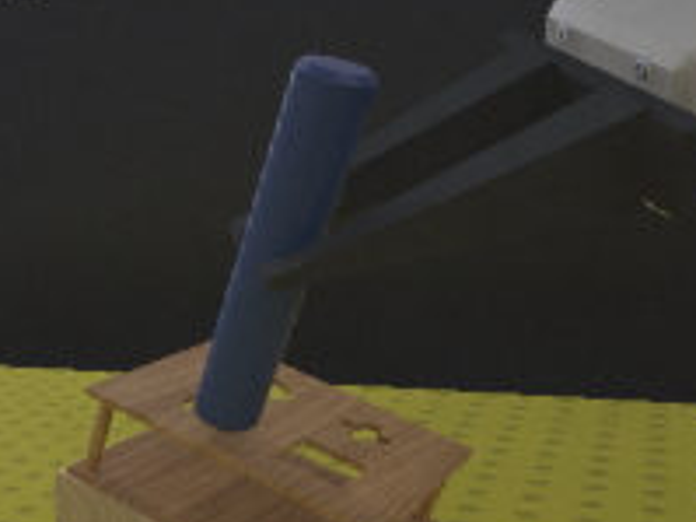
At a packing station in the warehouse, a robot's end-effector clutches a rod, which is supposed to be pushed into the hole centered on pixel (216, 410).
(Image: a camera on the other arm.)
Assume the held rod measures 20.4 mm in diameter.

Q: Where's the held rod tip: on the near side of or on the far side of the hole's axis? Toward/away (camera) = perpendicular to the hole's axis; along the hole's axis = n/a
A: near side

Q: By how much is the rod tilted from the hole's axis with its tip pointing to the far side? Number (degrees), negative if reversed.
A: 5.2

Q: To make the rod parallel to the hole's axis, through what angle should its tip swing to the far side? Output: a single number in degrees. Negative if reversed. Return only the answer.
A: -5.2

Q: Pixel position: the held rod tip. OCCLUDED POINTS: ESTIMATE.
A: [224, 417]

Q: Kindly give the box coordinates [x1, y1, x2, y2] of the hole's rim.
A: [183, 395, 249, 427]

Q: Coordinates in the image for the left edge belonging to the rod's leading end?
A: [198, 410]

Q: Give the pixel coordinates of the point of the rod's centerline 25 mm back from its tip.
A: [249, 341]

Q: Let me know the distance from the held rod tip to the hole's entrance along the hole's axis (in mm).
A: 4.0

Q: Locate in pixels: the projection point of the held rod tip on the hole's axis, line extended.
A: [220, 399]

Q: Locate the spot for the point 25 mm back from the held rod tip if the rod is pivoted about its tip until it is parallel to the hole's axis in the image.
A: [250, 339]

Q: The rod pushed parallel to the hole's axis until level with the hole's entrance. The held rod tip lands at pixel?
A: [220, 429]
